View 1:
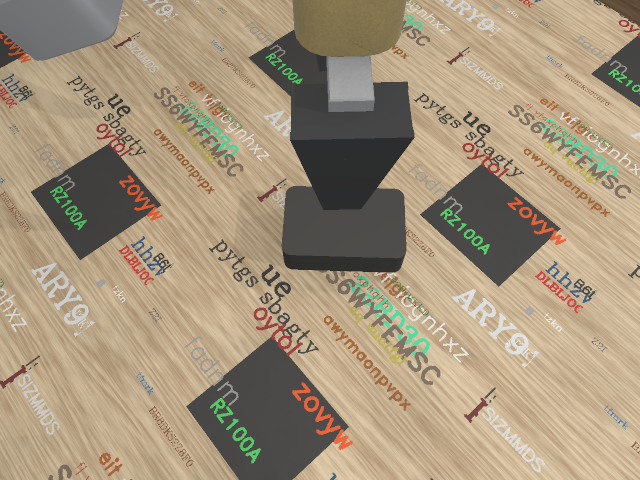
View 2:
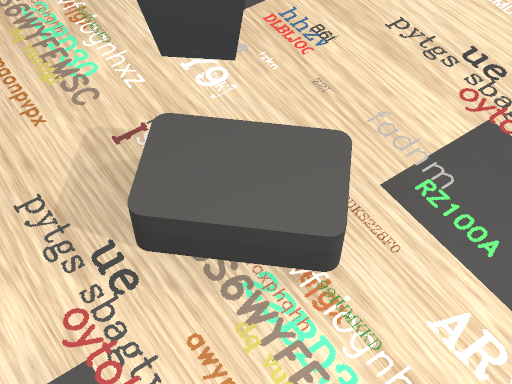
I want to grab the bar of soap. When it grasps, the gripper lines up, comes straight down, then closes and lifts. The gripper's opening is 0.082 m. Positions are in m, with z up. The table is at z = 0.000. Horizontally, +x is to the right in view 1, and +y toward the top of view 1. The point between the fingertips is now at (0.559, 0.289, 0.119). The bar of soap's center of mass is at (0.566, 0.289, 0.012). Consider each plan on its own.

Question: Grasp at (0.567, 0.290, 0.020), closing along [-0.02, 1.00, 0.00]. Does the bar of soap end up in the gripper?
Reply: Yes.

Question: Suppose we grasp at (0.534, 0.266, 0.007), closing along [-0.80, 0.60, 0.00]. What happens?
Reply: It slips out as the fingers close.

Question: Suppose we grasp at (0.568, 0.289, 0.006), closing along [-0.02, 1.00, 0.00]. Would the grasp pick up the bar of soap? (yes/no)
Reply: yes

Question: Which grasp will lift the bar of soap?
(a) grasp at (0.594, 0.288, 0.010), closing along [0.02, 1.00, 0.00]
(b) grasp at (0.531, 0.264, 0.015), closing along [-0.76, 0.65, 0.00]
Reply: (a)

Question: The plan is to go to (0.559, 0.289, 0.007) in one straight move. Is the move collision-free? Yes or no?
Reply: Yes

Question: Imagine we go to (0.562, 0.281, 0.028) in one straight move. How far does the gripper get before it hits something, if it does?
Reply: All the way

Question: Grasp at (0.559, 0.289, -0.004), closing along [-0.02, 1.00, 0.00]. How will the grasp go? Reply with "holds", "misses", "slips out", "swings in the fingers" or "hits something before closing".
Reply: hits something before closing

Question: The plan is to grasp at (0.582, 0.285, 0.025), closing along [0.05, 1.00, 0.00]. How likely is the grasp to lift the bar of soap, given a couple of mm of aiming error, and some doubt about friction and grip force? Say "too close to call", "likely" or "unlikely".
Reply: too close to call

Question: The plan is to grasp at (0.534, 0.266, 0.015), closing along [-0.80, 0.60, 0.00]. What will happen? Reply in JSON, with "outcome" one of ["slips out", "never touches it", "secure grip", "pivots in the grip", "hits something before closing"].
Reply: {"outcome": "slips out"}

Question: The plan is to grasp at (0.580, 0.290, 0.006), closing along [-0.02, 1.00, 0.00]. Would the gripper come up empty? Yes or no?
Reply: No

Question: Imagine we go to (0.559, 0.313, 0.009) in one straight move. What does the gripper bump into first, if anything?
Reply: The bar of soap

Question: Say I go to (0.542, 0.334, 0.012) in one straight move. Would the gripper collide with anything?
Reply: Yes

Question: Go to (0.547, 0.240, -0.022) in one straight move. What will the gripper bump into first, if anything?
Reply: The bar of soap
